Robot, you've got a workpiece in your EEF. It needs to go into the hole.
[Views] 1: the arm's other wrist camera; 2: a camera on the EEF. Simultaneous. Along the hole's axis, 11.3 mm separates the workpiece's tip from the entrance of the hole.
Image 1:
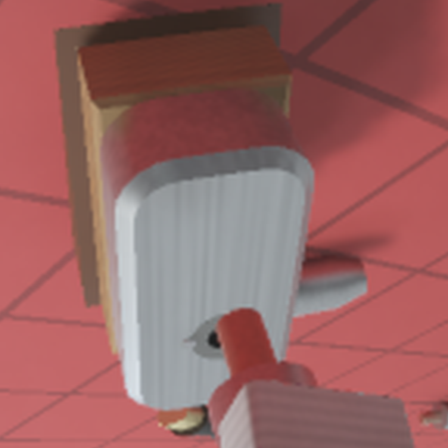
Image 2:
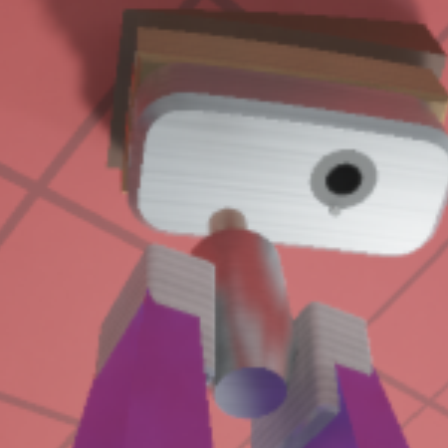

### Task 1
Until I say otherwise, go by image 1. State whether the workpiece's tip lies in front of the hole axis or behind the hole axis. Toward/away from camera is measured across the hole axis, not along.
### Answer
In front

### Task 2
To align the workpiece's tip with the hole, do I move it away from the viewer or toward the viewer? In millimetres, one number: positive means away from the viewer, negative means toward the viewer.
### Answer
+19

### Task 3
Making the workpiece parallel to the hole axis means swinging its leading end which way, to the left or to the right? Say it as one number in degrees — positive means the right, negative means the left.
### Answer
0.0
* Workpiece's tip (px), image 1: (237, 317)
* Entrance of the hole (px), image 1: (227, 335)
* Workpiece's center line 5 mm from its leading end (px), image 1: (248, 352)
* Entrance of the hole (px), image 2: (343, 179)
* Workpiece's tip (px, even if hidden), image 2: (226, 221)
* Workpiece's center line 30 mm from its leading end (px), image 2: (247, 368)
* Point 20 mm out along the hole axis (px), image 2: (371, 255)
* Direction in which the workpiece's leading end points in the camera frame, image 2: [-0.06, -0.67, 0.74]
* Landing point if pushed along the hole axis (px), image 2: (221, 180)
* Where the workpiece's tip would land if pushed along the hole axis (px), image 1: (214, 247)

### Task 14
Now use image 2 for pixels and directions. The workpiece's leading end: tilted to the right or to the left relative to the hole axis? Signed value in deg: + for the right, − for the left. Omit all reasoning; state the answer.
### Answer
0.0
